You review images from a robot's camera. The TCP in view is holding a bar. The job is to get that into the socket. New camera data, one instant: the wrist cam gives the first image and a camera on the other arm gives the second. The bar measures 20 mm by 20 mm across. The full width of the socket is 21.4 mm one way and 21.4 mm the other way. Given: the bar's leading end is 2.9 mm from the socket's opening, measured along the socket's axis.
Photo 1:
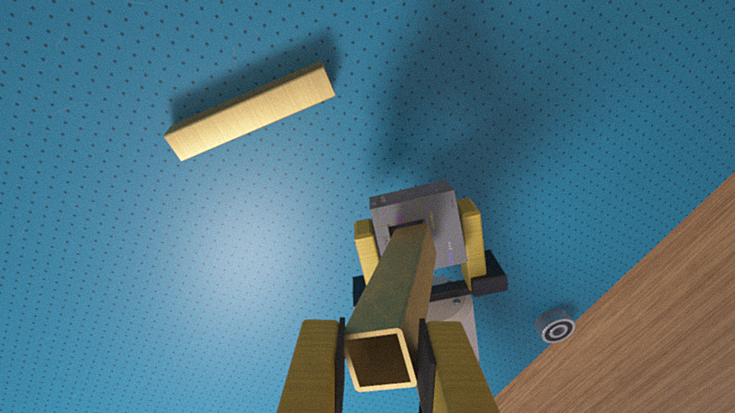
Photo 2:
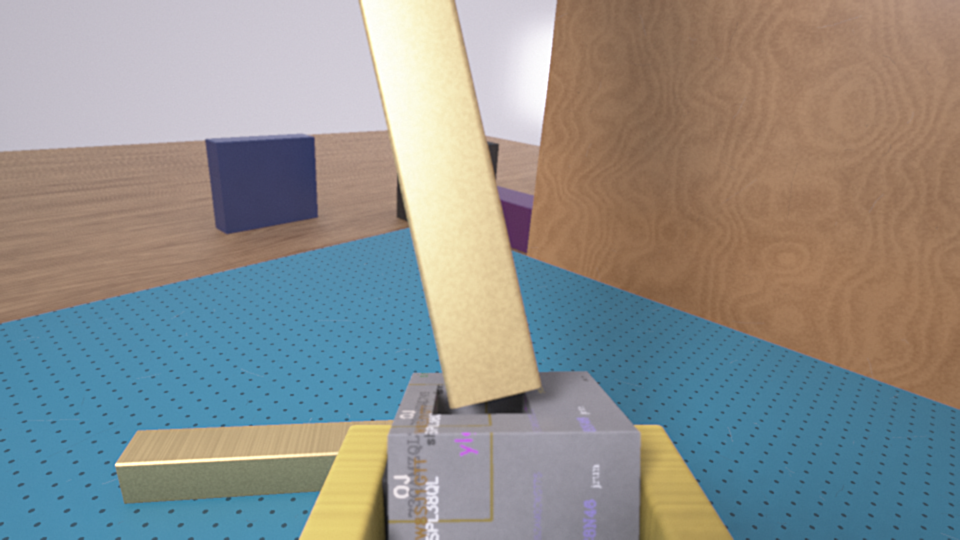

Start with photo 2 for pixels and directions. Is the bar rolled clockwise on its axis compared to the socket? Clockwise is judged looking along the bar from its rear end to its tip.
no
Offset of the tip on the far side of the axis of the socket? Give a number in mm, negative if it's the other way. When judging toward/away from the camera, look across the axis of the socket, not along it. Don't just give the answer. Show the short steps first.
Photo 2: tip at [492, 387], socket at [481, 398]
Photo 1: tip at [415, 242], socket at [409, 239]
Let g be the gap along the axis, d the offset away from photo 2's camera, and s the offset to the right in photo 2
s ≈ 2.7 mm
In photo 2 it looks 2.4 mm out along the axis: 0.95 g + 0.3 d = 2.4
In photo 1 it looks 2.3 mm out along the axis: 0.35 g - 0.93 d + 0.11 s = 2.3
Solving: g = 2.9 mm, d = -1.1 mm
Final answer: -1.1
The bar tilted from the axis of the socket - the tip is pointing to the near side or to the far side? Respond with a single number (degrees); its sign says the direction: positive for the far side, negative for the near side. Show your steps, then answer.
If it were straight, the bar would be seen about 73° from end-on
It's seen about 77° from end-on
Its rear end leans 77 - 73 = 4° to the far side, so its tip points to the near side
Final answer: -4
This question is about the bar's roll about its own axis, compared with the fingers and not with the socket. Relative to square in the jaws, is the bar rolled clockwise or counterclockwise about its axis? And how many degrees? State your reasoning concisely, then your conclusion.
Across its tip, its midline runs from [450, 397] to [534, 377]
Square in the fingers, that would run from [451, 394] to [535, 380]
So it's rolled about 17° counterclockwise
Final answer: 17 degrees counterclockwise
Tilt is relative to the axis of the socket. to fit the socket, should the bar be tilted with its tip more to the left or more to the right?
left
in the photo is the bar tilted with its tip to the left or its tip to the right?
right
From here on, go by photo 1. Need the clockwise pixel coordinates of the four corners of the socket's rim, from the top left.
[387, 226], [424, 218], [431, 252], [395, 260]
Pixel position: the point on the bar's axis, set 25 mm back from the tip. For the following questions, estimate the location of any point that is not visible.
[410, 258]
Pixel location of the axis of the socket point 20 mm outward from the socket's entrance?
[414, 252]
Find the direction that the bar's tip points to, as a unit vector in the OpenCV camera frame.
[0.22, -0.24, 0.95]
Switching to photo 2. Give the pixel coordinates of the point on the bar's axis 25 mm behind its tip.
[468, 281]
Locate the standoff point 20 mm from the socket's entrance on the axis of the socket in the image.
[480, 312]
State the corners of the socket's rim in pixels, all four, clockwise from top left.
[437, 385], [522, 384], [533, 413], [431, 414]
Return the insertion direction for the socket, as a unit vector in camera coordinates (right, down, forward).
[0.00, 1.00, 0.07]
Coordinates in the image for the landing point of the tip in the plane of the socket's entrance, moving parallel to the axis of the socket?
[492, 399]
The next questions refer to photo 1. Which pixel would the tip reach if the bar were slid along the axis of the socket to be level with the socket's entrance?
[414, 240]
